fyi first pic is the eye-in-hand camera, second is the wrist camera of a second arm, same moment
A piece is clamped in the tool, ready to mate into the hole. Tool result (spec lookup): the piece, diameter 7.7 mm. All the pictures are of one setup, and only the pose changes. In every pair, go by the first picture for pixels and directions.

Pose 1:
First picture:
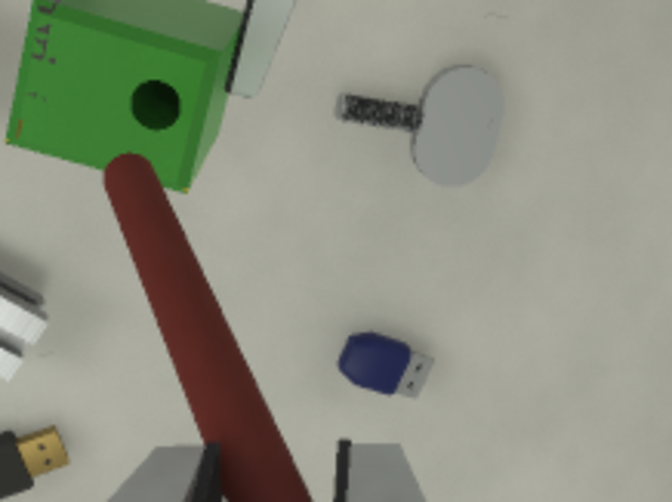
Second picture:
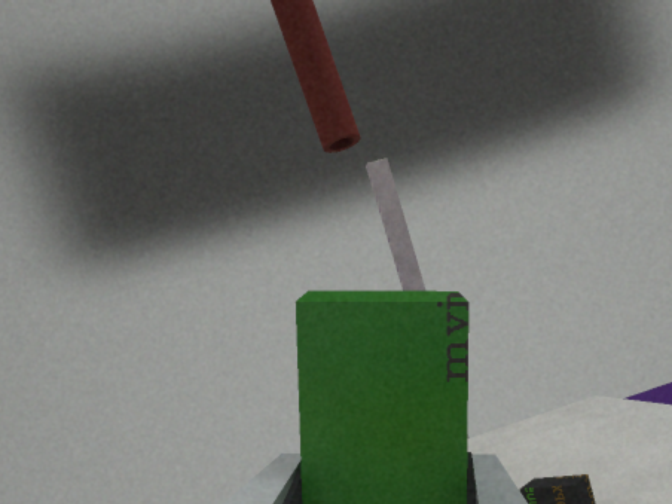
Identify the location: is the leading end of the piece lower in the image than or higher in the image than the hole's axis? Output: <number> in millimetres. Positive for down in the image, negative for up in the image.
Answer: 5
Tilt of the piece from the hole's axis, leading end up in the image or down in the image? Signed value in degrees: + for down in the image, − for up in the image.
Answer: -9
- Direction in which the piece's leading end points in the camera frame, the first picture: [-0.31, -0.48, 0.82]

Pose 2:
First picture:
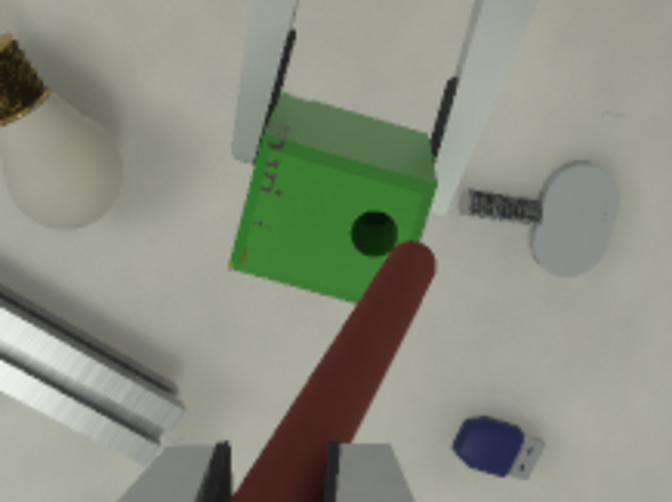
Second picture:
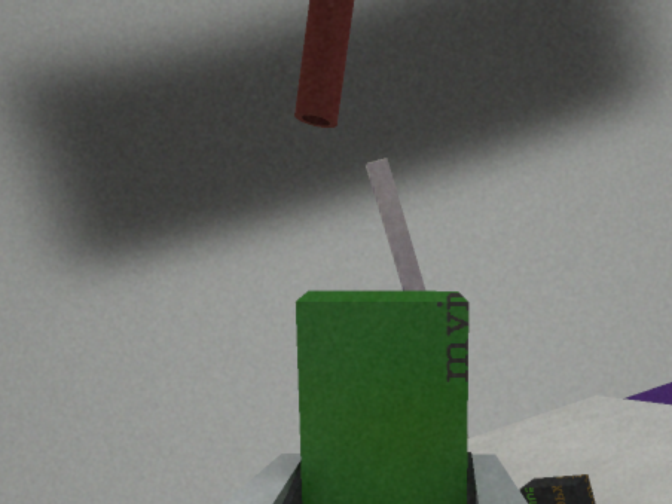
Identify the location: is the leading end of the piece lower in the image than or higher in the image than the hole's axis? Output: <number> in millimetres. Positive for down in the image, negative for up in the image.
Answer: -3
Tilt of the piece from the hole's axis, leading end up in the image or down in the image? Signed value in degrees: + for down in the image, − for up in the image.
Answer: 0
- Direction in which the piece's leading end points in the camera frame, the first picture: [0.16, -0.33, 0.93]

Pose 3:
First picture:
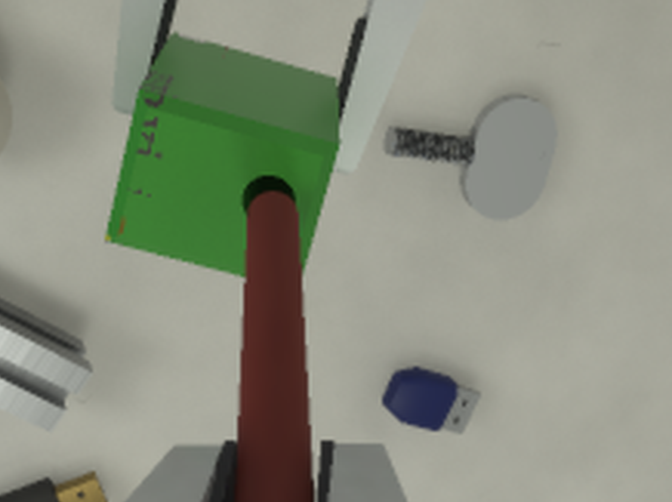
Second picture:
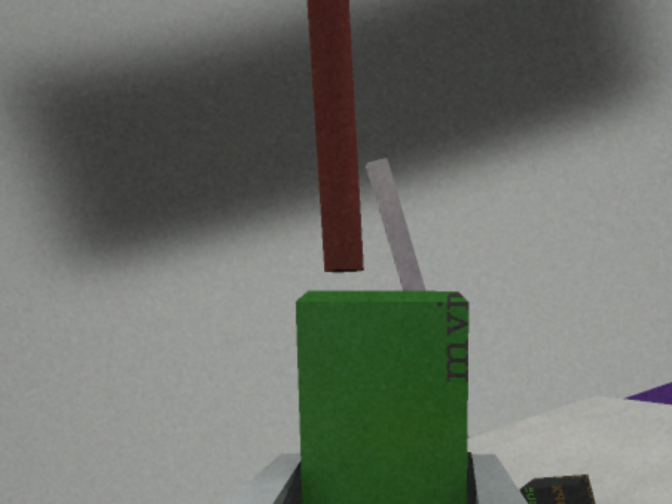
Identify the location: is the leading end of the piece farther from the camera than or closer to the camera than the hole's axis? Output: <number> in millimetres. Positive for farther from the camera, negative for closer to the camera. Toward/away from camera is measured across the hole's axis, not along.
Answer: 1
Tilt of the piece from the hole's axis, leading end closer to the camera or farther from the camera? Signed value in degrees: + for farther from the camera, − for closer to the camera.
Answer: -2
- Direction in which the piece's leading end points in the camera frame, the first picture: [-0.07, -0.42, 0.90]

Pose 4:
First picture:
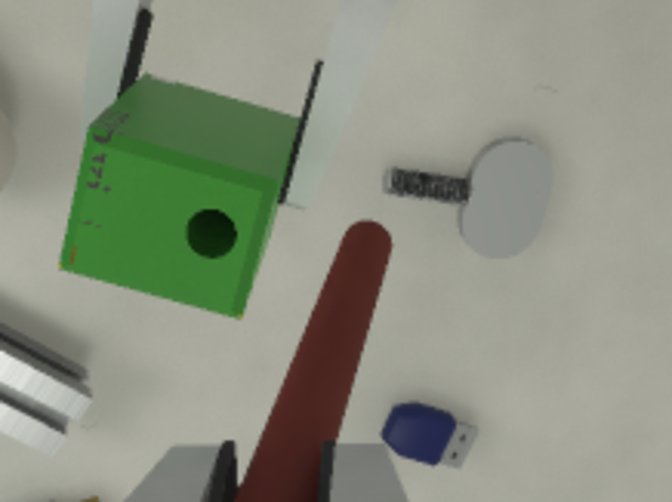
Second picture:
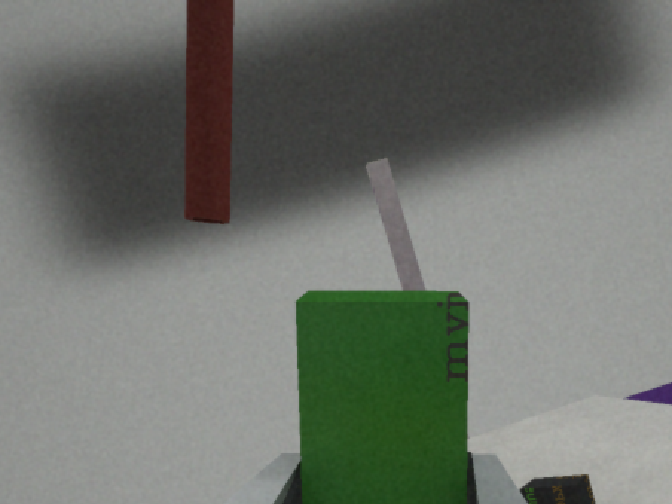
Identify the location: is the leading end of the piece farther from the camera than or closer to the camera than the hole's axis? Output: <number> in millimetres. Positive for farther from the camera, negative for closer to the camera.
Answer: -10
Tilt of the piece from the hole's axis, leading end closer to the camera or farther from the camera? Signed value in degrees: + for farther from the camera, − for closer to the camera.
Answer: -1
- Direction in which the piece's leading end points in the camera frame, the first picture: [0.09, -0.37, 0.93]
